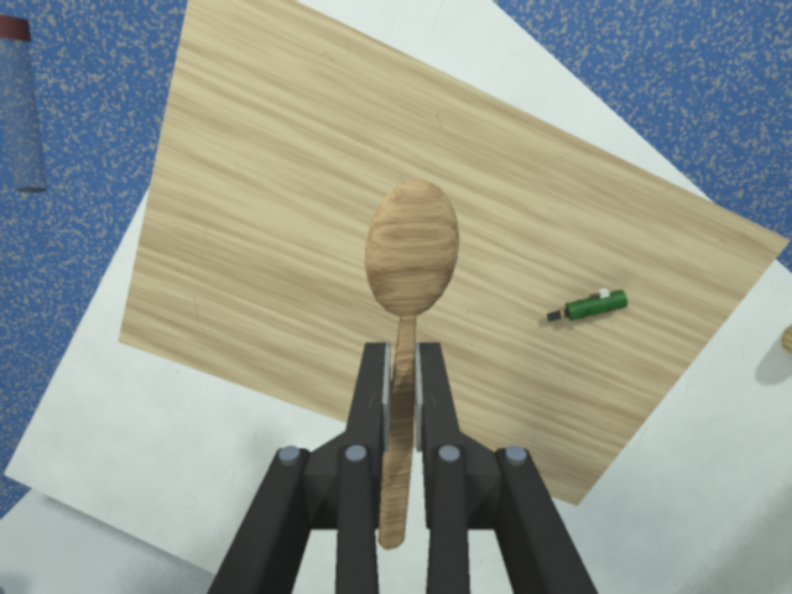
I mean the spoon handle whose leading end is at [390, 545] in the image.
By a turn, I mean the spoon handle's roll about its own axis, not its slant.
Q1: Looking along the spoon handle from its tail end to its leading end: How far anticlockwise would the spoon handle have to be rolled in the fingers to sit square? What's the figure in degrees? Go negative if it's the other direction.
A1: -14

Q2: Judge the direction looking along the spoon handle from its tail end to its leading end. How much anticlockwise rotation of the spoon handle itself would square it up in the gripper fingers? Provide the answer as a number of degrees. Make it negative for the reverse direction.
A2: -14
